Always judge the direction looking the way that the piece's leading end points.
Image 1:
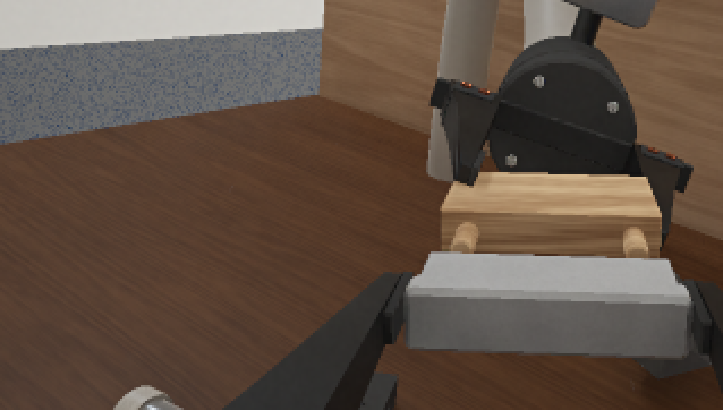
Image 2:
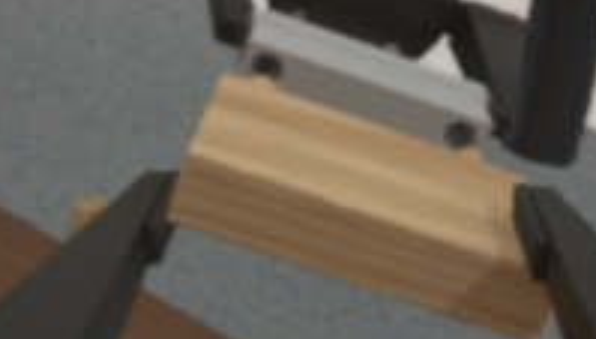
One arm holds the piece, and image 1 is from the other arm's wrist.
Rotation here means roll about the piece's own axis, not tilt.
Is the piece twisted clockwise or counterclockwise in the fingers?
Clockwise

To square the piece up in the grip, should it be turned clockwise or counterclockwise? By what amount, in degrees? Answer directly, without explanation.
18° counterclockwise
